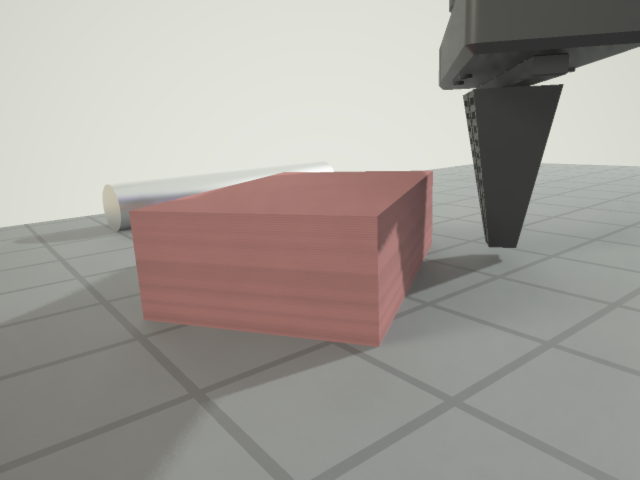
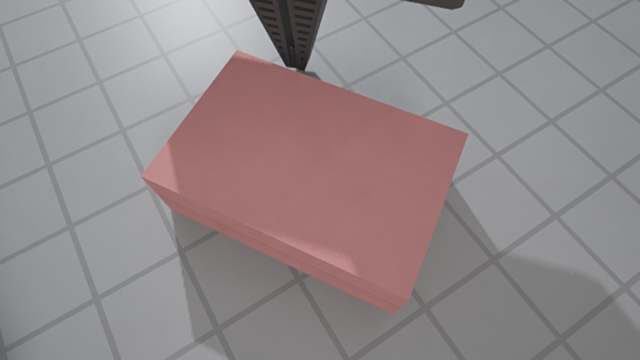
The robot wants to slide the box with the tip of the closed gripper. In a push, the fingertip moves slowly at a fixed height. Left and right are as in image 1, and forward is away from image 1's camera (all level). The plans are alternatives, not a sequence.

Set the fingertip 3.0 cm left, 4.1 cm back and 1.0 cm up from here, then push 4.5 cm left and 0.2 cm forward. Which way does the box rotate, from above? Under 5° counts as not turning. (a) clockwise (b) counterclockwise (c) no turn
a

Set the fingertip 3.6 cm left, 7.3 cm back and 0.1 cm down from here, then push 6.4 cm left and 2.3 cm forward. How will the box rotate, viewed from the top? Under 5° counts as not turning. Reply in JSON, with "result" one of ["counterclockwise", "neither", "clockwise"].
{"result": "clockwise"}

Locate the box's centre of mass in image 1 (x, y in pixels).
[315, 230]

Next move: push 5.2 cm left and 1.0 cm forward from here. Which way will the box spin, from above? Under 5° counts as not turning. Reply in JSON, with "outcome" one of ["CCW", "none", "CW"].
{"outcome": "CCW"}

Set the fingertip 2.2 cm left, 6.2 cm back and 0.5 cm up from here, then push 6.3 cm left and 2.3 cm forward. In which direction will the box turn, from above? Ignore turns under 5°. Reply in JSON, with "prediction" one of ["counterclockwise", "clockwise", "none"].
{"prediction": "clockwise"}

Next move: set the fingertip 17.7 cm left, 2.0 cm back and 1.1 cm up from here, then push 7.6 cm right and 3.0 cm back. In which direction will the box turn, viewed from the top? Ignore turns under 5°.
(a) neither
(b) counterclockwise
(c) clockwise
b

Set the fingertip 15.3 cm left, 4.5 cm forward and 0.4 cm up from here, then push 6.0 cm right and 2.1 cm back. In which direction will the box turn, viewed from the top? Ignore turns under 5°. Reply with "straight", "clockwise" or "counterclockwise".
clockwise

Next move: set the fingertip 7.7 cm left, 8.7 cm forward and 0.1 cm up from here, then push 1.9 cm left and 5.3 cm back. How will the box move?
It slides, and turns counterclockwise by about 10° (seen from above).

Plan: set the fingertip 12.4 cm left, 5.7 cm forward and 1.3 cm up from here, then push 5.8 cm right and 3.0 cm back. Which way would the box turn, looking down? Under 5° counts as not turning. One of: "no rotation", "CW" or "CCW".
CW

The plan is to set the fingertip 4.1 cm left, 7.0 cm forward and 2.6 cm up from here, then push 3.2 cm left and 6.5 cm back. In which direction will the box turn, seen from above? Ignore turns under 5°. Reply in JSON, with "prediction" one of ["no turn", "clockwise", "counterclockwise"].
{"prediction": "no turn"}

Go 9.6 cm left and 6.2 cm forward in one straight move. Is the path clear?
No

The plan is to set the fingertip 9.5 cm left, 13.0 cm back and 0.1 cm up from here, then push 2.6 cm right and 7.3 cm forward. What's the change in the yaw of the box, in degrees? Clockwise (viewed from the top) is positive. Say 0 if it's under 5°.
-14
